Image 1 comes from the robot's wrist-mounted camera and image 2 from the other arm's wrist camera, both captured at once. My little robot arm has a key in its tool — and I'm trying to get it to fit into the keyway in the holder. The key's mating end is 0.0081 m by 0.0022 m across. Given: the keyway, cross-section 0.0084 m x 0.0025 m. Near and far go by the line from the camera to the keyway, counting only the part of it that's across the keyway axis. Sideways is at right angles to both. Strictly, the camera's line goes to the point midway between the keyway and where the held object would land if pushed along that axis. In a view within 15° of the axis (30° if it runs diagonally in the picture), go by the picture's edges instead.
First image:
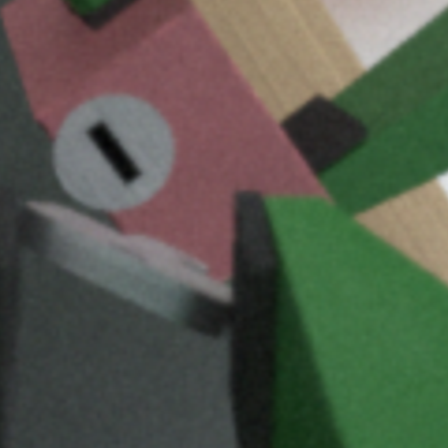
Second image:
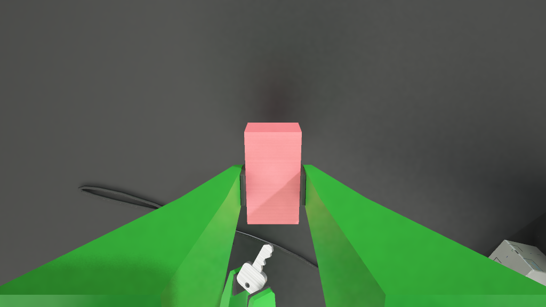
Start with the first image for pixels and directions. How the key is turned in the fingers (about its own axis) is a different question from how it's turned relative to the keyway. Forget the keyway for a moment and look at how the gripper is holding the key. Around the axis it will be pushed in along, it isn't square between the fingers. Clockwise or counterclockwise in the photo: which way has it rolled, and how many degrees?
clockwise, 25 degrees
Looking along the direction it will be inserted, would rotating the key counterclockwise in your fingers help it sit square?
Yes
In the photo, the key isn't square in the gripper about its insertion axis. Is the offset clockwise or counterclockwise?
Clockwise
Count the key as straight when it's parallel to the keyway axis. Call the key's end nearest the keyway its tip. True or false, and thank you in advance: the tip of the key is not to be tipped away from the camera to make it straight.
True
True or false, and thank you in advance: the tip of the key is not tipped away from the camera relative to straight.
False
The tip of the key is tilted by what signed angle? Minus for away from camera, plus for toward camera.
-24°
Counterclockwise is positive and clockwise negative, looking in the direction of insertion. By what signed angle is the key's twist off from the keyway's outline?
+30°
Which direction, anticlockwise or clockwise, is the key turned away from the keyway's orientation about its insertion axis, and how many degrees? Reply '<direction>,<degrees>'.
anticlockwise,30
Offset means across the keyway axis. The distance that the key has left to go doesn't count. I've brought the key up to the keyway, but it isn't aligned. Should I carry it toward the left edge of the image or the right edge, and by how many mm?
The left edge, 2 mm
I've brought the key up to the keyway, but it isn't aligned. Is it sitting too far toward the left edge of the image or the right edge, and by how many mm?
The right edge, 2 mm
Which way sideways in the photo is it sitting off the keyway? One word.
right
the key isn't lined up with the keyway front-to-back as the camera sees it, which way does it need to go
forward, toward the camera
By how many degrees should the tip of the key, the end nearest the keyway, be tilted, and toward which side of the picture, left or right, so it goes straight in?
7° to the left
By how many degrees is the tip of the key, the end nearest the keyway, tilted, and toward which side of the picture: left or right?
7° to the right
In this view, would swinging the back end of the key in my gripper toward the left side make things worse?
Yes
